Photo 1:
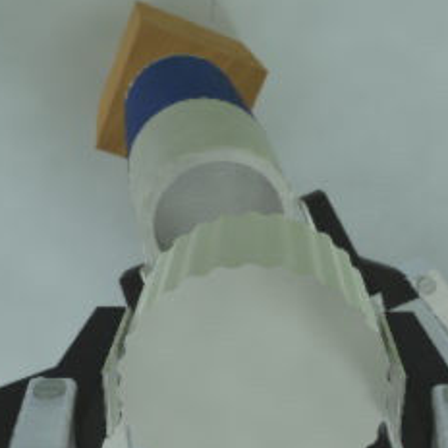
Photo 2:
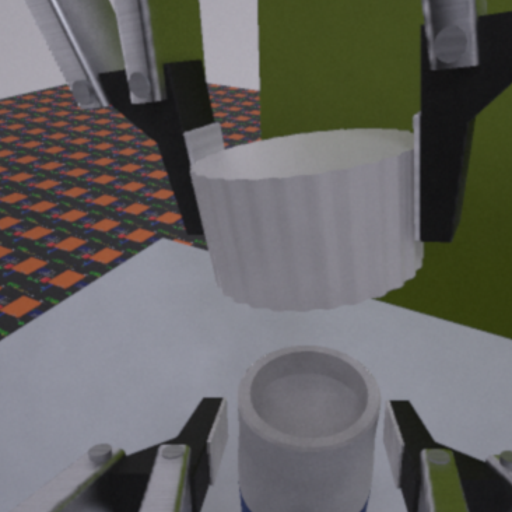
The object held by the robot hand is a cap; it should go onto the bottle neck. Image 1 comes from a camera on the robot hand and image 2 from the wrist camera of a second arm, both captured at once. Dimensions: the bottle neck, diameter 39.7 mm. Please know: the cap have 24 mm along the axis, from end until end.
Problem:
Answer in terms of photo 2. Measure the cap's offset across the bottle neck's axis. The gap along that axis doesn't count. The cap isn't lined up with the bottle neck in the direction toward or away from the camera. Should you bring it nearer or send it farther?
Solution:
Farther
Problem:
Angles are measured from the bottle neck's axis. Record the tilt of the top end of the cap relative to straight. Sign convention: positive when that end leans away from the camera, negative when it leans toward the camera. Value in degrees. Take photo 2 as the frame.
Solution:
8.1°
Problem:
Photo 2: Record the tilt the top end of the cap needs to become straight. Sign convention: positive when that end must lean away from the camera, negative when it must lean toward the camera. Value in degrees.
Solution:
-8.1°
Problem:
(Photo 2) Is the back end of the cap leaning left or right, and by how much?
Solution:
Left, 8.9°
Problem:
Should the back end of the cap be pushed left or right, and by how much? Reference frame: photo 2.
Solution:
Right, 8.9°
